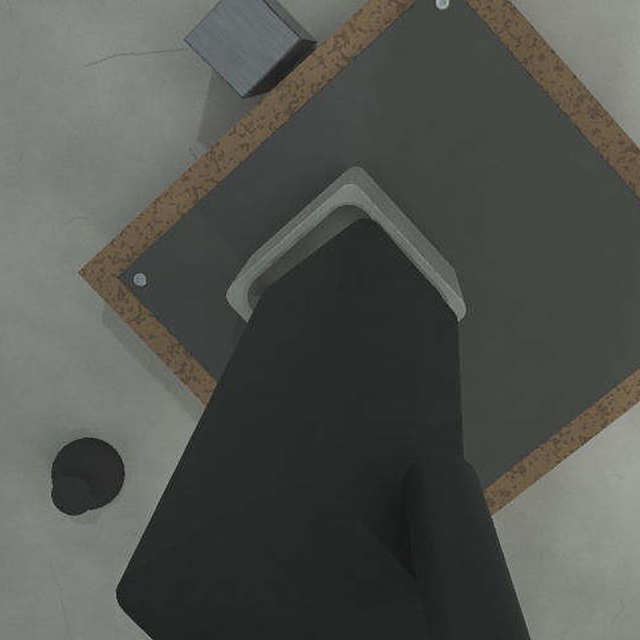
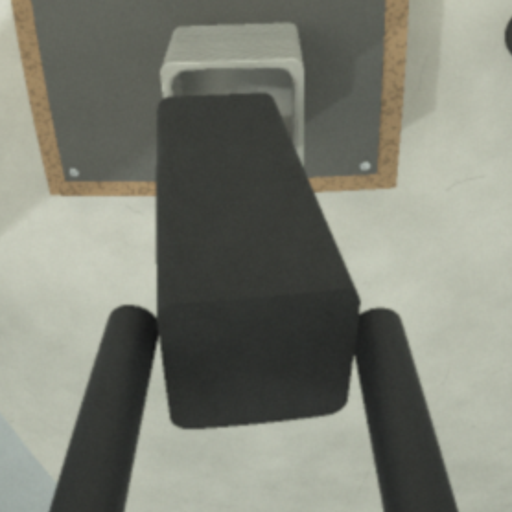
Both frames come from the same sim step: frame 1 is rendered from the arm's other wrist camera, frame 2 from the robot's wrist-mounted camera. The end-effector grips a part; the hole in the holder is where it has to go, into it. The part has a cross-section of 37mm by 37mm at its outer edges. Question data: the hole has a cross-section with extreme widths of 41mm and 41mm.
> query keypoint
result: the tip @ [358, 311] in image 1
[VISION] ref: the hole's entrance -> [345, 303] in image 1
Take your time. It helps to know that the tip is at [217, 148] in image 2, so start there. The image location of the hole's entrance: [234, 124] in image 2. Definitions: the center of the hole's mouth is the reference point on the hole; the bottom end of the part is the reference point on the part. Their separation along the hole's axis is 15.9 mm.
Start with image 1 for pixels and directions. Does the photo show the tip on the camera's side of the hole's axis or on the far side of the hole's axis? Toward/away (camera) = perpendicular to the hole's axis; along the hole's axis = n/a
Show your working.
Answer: Image 1: tip at [358, 311], hole at [345, 303]
Image 2: tip at [217, 148], hole at [234, 124]
Let g be the gap along the axis, d the offset away from image 1's camera, and s the offset to the right in image 1
s ≈ 3.6 mm
In image 1 it looks 1.3 mm out along the axis: 0.3 g + 0.95 d - 0.03 s = 1.3
In image 2 it looks 7.8 mm out along the axis: 0.49 g - 0.62 d - 0.61 s = 7.8
Solving: g = 15.9 mm, d = -3.5 mm
Final answer: camera's side
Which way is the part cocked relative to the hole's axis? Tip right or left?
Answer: right
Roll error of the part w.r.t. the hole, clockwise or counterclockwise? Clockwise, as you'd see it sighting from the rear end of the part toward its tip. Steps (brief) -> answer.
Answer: Across its tip, its midline runs from [309, 255] to [405, 365]
Matched to the hole, that would run from [306, 257] to [408, 363]
So it's rolled about 3° clockwise
Final answer: clockwise
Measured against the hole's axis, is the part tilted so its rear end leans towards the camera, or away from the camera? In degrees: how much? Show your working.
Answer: If it were straight, the part would be seen about 18° from end-on
It's seen about 27° from end-on
Its rear end leans 27 - 18 = 9° away from the camera, so its tip points towards the camera
Final answer: 9° away
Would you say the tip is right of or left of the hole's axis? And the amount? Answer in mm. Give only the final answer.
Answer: 3.6 mm right
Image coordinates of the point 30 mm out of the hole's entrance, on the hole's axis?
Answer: [337, 342]
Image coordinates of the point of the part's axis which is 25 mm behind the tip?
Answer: [347, 362]
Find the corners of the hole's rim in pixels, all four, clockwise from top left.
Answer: [236, 296], [350, 195], [454, 310], [340, 405]
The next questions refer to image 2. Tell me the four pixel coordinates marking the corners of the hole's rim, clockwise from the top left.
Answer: [169, 72], [294, 68], [295, 172], [180, 175]
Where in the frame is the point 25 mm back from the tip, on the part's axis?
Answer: [224, 187]
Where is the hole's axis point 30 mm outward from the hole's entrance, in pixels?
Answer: [231, 173]
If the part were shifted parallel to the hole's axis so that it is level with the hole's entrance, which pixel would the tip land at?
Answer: [220, 123]
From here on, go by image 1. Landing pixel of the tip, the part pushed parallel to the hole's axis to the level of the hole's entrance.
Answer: [360, 292]
